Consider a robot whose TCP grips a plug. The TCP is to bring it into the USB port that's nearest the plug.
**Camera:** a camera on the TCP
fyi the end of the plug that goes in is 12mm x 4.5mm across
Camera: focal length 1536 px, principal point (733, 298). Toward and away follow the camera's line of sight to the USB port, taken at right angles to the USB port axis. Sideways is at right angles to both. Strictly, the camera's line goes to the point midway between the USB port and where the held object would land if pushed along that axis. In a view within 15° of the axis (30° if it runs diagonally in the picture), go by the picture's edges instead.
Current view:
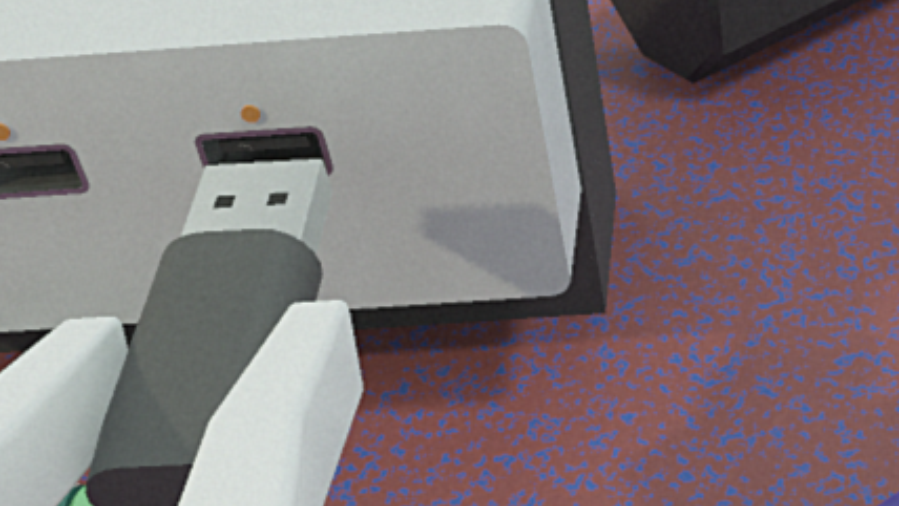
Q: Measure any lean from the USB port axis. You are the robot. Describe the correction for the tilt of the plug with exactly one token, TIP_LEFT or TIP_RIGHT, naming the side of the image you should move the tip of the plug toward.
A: TIP_RIGHT
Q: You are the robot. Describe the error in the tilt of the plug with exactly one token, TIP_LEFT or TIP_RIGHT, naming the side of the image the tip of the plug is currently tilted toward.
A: TIP_LEFT
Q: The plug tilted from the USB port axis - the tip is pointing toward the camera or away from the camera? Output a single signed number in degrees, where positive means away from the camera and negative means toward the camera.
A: -7
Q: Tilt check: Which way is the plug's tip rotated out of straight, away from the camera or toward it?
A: The tip is rotated 7° toward the camera.
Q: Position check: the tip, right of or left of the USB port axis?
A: right
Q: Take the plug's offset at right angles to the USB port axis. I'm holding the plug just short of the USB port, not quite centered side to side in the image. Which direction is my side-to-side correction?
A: Leftward.
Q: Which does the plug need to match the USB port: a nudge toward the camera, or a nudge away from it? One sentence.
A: It needs a nudge away from the camera.
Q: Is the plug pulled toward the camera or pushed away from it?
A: pulled
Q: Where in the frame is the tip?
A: (269, 177)
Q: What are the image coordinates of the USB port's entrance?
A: (264, 155)
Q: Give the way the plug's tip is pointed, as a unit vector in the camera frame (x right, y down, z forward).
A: [0.00, -0.73, 0.68]
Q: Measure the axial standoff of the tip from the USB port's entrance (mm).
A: 10.0
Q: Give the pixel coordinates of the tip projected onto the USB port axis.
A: (242, 209)
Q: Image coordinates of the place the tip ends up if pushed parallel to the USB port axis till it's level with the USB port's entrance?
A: (291, 124)
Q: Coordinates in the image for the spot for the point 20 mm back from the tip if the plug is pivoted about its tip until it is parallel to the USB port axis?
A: (220, 302)
